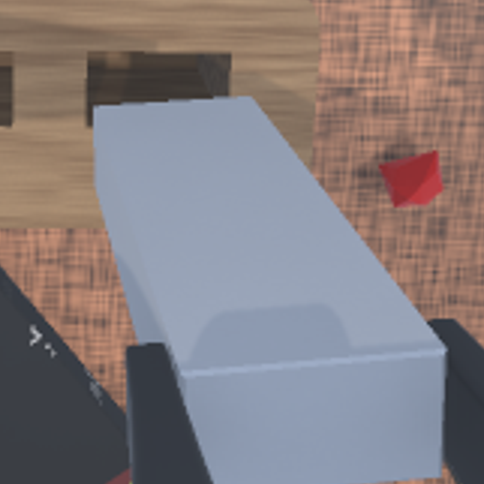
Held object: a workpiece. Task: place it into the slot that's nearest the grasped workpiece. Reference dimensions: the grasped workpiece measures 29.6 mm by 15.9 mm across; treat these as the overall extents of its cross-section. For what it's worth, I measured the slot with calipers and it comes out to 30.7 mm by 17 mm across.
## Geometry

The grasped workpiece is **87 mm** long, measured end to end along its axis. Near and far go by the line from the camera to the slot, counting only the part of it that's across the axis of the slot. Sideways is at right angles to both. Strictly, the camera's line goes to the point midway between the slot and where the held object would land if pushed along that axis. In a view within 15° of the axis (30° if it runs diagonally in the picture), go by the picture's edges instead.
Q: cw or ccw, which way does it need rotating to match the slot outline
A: cw

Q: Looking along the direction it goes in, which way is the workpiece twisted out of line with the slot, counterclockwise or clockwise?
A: It's twisted 3° counterclockwise out of line.

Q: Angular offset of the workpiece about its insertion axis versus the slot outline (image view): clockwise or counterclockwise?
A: counterclockwise

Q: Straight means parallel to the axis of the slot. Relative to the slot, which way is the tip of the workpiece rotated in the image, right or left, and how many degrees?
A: Left, 3 degrees

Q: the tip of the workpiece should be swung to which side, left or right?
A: right
